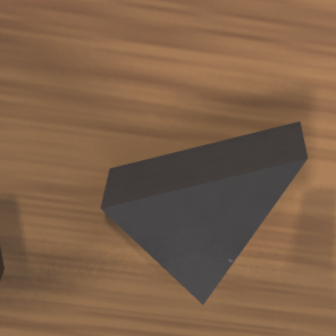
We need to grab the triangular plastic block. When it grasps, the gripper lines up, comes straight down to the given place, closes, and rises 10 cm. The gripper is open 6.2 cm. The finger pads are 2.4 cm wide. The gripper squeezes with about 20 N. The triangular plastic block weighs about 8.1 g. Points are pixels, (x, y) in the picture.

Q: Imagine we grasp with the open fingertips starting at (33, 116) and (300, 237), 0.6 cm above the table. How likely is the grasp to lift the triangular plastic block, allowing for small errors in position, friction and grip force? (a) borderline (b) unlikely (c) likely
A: c
